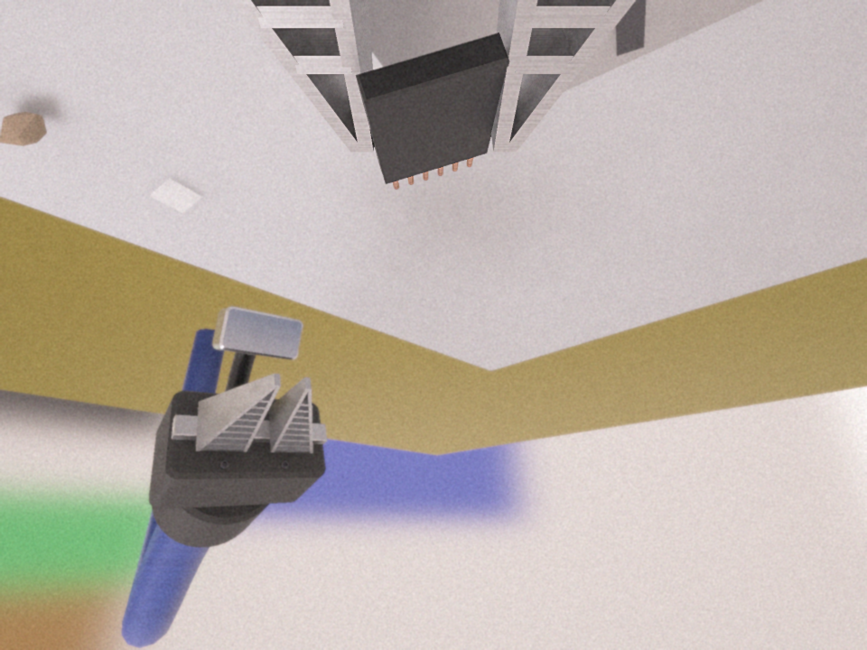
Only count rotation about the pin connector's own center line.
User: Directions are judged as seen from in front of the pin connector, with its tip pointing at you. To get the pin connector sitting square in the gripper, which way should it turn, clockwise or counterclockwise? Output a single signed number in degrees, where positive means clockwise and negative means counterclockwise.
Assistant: -18
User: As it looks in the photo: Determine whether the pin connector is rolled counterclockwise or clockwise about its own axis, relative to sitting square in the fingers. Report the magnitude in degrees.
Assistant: 18° counterclockwise
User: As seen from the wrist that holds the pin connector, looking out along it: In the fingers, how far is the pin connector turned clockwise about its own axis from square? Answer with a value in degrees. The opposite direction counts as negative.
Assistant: -18
